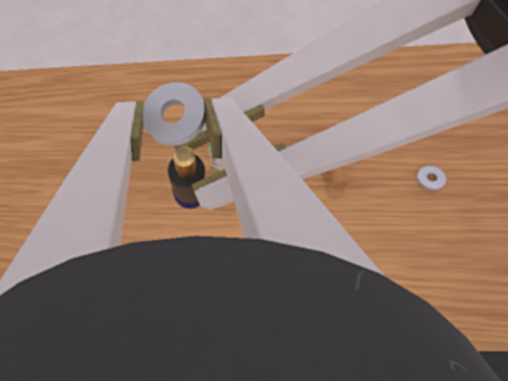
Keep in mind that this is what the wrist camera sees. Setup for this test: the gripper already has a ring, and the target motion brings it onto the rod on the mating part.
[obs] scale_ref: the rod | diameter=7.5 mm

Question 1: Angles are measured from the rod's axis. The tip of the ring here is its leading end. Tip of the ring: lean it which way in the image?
Left
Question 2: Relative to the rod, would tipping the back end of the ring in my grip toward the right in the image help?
Yes
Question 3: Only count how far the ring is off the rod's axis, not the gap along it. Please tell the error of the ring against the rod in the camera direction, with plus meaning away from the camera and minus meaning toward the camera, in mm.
+12 mm
